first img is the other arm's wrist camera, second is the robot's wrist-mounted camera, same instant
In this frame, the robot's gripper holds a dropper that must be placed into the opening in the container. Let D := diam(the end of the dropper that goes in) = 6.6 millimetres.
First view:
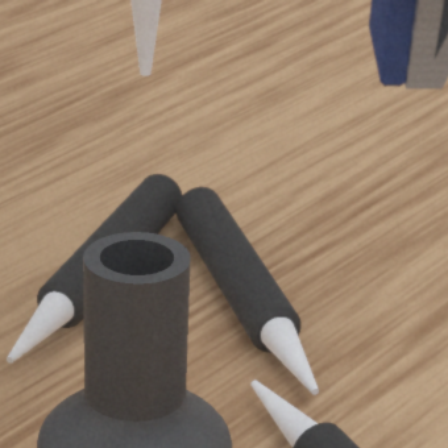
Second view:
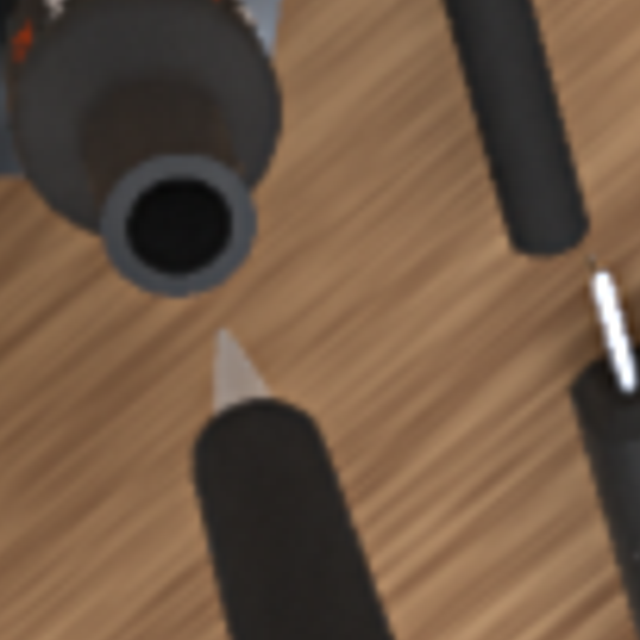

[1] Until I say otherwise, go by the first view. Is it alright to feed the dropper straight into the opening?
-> Yes. It's lined up and straight, so push it straight in.
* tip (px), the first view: (145, 73)
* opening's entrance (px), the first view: (137, 257)
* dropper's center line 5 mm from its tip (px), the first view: (145, 34)
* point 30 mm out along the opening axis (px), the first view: (139, 39)
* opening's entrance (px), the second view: (179, 226)
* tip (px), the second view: (223, 337)
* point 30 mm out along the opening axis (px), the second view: (220, 365)
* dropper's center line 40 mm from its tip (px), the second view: (296, 590)
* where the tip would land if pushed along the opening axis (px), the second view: (188, 222)
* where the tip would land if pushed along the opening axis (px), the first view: (142, 255)
